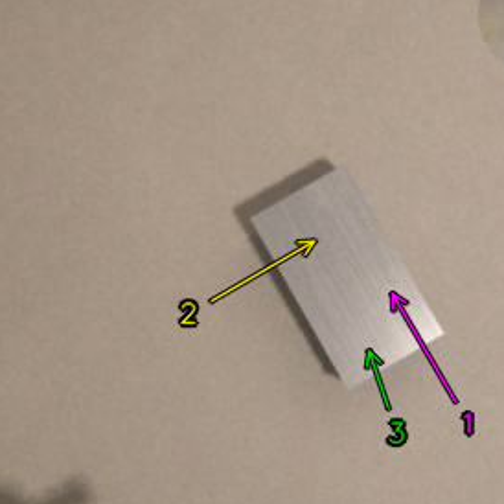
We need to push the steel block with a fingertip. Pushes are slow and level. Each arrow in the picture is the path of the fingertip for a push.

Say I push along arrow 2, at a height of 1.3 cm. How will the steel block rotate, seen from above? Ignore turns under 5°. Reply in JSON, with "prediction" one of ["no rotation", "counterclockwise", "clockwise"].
{"prediction": "clockwise"}
